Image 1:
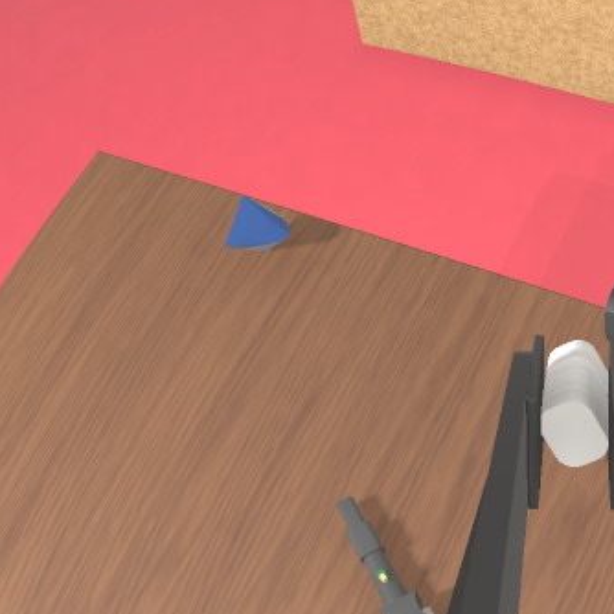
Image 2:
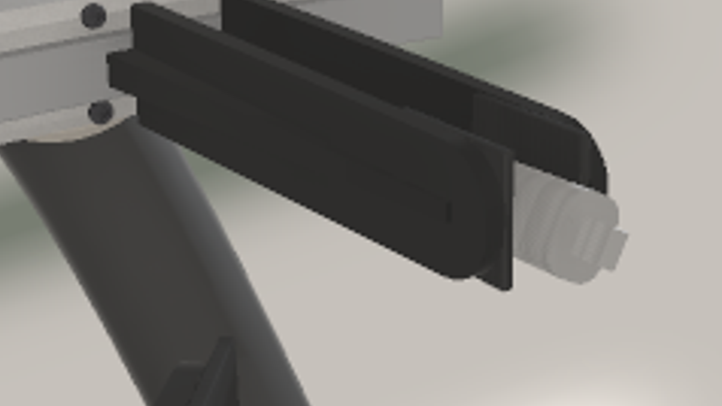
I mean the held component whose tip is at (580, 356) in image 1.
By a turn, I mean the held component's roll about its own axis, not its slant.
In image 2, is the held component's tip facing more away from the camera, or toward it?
Toward
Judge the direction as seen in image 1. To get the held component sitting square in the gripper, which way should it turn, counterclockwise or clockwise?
Clockwise
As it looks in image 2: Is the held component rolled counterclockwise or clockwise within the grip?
Clockwise
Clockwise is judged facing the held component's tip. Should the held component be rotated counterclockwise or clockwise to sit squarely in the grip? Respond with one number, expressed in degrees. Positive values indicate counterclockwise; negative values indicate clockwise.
28
